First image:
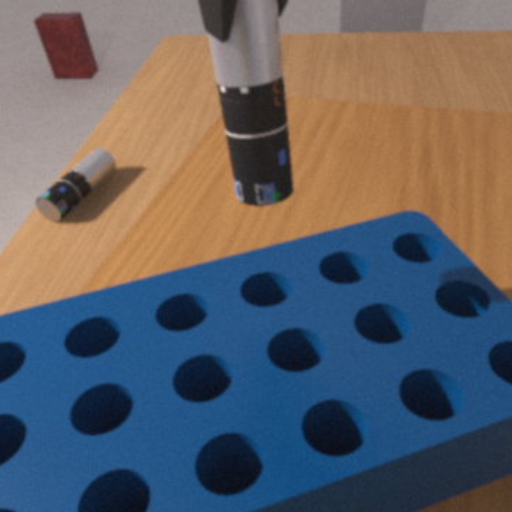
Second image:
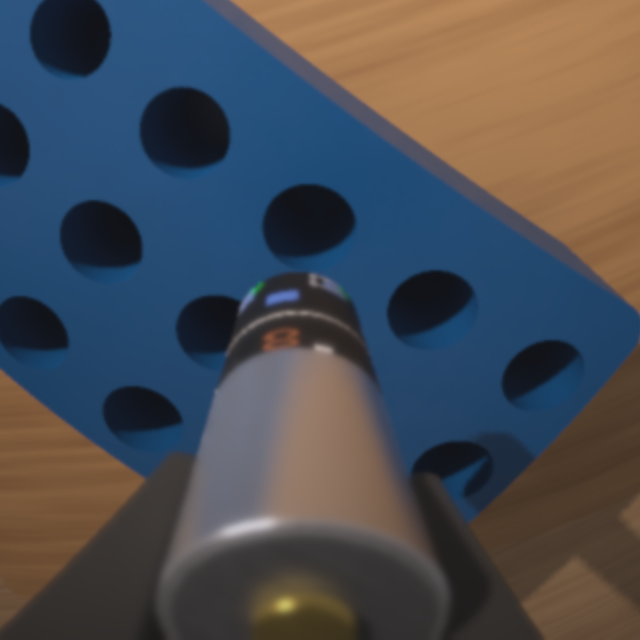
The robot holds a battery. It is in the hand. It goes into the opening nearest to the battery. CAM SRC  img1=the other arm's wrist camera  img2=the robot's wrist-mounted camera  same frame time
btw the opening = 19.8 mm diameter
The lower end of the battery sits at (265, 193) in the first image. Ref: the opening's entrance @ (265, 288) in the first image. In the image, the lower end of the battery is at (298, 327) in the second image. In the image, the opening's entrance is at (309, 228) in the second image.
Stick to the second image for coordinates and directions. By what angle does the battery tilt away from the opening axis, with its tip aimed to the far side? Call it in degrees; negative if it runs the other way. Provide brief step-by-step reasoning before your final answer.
If it were straight, the battery would be seen about 26° from end-on
It's seen about 19° from end-on
Its tail end leans 26 - 19 = 7° to the near side, so its tip points to the far side
Final answer: 7
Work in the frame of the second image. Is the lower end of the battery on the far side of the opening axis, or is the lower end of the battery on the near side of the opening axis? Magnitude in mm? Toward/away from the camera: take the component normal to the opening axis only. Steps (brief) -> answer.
The second image: tip at (298, 327), opening at (309, 228)
The first image: tip at (265, 193), opening at (265, 288)
Let g be the gap along the axis, d the offset away from the second image's camera, and s the offset to the right in the second image
s ≈ 0.7 mm
In the second image it looks 15.6 mm out along the axis: 0.29 g + 0.96 d - 0.01 s = 15.6
In the first image it looks 30.0 mm out along the axis: 0.74 g - 0.49 d + 0.46 s = 30.0
Solving: g = 42.4 mm, d = 3.5 mm
Final answer: far side, 3.5 mm
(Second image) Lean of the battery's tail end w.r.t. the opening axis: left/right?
right
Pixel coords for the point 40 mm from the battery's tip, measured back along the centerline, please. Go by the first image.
(246, 48)
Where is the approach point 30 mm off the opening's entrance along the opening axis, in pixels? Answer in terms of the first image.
(259, 223)
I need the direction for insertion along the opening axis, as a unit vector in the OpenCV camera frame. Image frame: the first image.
[0.04, 0.65, 0.76]
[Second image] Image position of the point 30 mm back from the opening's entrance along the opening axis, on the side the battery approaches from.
(301, 279)
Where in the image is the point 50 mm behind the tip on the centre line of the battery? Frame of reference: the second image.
(300, 508)
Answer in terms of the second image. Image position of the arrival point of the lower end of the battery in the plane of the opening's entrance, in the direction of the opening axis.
(310, 243)
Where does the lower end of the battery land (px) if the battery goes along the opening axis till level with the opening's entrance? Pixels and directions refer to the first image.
(273, 291)
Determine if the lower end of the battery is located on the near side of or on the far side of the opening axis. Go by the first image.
near side
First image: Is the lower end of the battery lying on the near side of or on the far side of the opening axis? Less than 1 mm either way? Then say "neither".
near side
